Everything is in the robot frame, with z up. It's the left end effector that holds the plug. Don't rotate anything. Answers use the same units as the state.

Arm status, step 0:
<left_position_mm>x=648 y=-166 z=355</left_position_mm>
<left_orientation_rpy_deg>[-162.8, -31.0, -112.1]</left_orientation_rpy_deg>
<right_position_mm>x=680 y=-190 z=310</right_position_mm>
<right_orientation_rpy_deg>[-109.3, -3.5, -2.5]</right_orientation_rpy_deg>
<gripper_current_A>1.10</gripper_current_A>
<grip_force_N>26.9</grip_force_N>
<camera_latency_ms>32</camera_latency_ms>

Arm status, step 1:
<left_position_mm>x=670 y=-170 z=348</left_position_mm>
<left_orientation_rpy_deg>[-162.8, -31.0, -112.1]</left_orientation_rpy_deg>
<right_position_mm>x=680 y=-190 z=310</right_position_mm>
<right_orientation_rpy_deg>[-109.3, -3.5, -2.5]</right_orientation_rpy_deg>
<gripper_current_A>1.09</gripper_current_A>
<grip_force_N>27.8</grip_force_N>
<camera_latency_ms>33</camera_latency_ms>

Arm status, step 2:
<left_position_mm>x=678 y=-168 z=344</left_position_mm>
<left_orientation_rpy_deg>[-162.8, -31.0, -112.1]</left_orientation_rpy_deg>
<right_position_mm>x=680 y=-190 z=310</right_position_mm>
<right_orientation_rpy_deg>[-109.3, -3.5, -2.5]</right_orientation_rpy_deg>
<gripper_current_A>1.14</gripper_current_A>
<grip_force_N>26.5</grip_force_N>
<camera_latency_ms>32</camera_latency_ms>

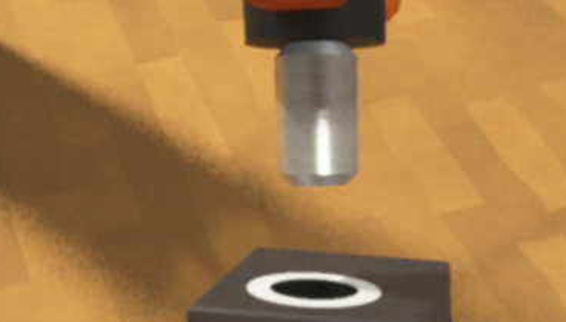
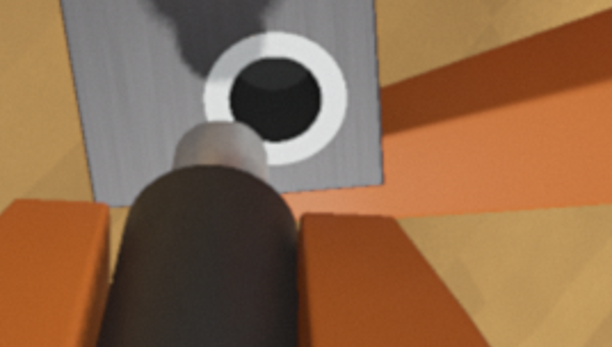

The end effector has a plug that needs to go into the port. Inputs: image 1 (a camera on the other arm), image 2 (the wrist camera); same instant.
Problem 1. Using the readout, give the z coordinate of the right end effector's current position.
310

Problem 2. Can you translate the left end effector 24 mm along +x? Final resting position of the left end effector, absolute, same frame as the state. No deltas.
x=702 y=-168 z=344

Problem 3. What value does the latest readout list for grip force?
26.5 N
